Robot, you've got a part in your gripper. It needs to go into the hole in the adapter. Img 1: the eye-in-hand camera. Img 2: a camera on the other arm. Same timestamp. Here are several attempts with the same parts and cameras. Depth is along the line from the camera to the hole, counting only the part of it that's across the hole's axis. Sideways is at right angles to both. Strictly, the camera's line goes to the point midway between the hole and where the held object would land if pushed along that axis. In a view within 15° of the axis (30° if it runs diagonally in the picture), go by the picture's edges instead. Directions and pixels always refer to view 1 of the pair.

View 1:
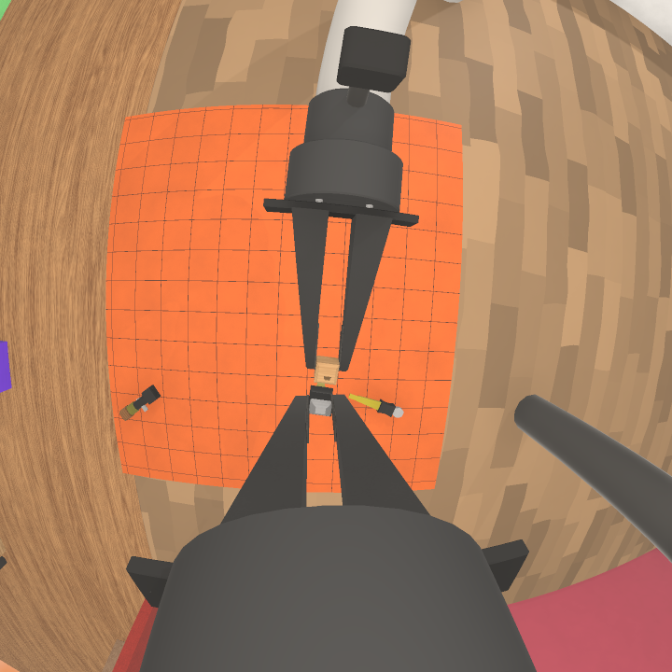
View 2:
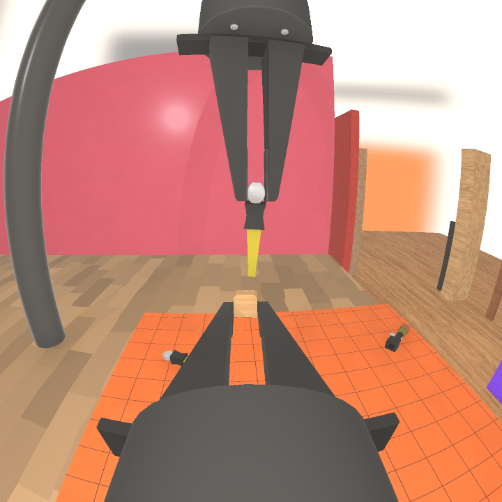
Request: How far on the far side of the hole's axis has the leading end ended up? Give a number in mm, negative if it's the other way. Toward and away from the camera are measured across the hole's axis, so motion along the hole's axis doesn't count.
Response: -1.0
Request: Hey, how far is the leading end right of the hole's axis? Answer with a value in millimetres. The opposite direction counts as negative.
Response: -4.8
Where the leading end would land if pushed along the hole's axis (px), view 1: [320, 377]

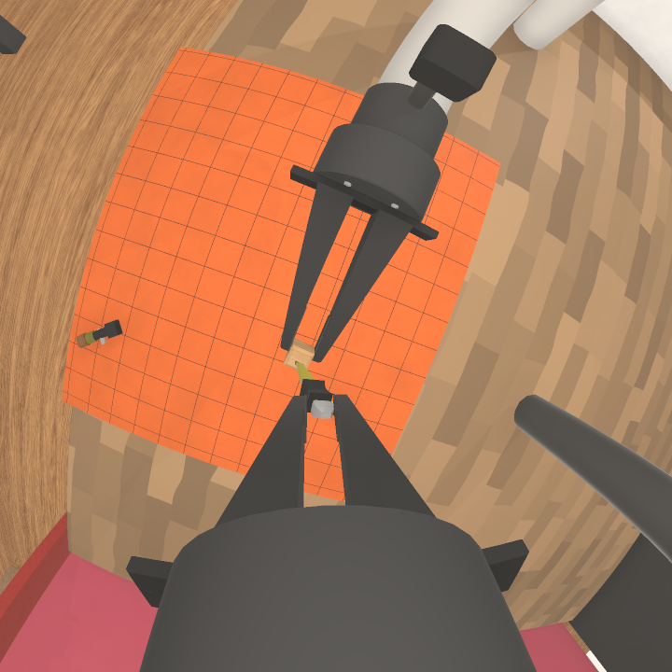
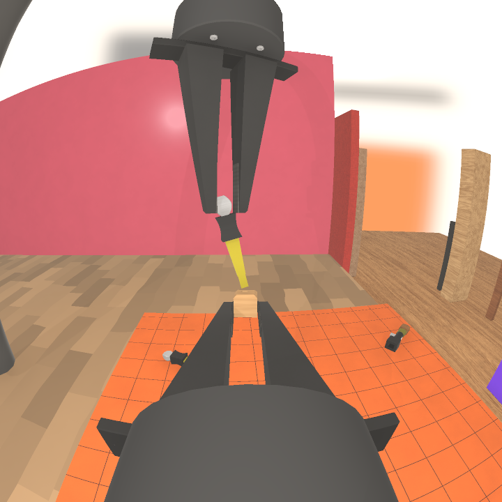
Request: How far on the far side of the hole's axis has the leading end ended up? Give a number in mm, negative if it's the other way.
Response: -1.4
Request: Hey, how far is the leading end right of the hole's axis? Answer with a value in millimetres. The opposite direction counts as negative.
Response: +0.5
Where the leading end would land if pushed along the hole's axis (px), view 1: [299, 362]

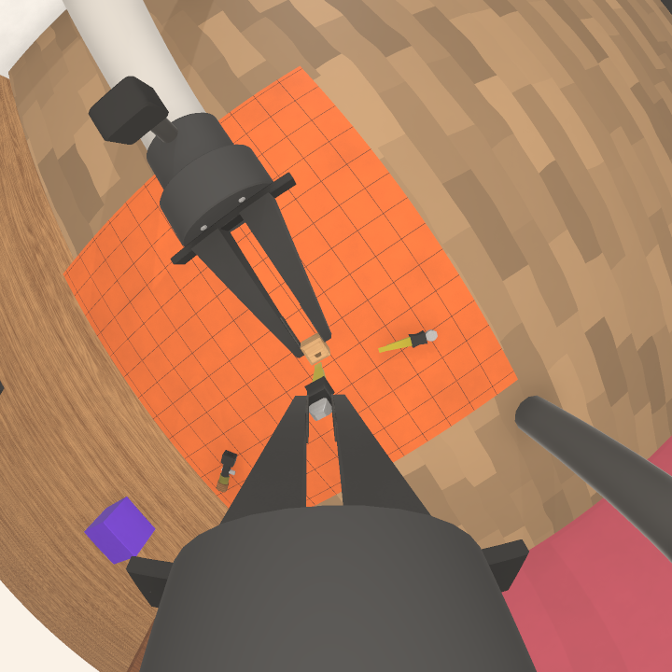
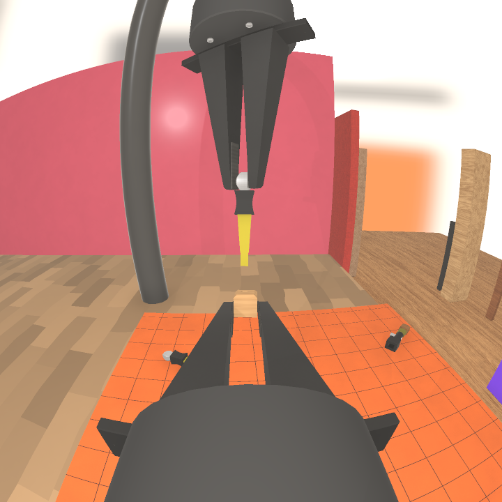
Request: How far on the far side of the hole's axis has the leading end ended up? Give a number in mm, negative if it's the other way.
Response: 0.0
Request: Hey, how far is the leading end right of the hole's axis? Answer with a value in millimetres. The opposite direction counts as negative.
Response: +0.1
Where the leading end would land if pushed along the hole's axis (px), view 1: [318, 355]

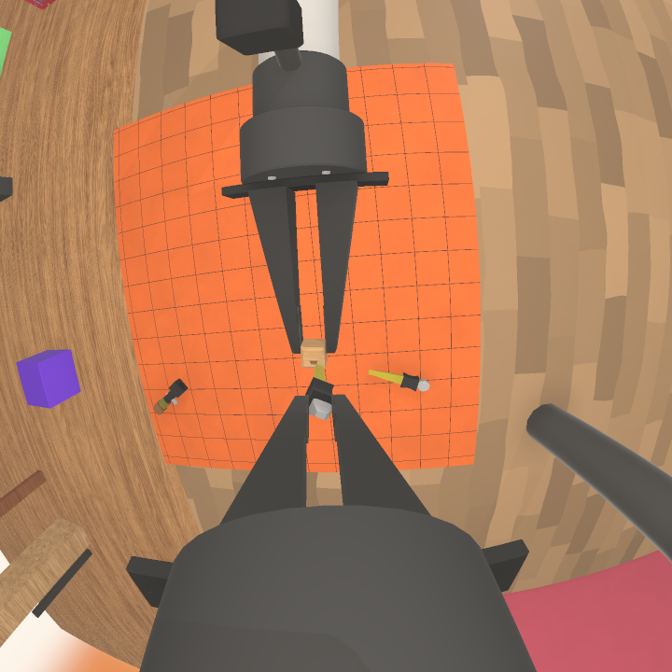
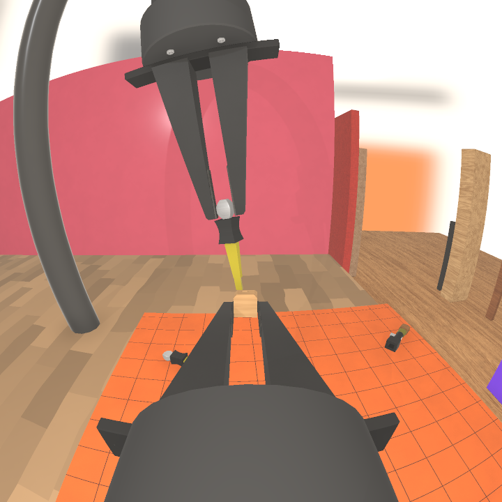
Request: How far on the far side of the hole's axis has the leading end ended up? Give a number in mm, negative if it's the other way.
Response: +1.3
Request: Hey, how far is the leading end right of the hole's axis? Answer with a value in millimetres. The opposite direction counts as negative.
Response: +4.1
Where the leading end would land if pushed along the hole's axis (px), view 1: [318, 366]

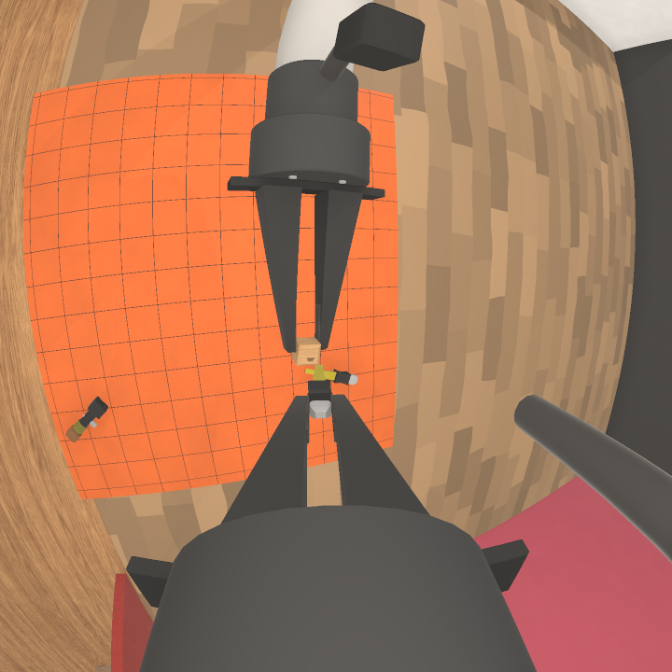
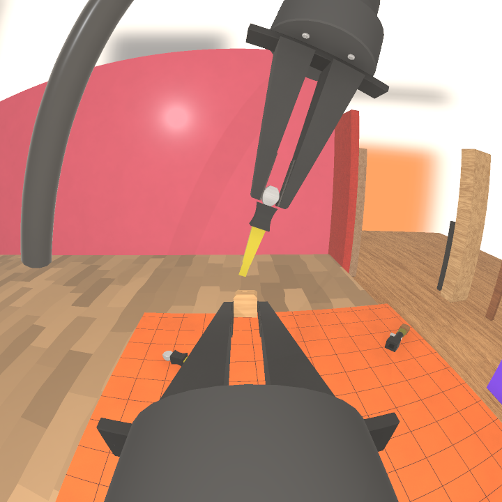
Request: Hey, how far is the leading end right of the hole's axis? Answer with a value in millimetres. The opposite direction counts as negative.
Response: +1.7
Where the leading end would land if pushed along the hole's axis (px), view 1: [313, 359]
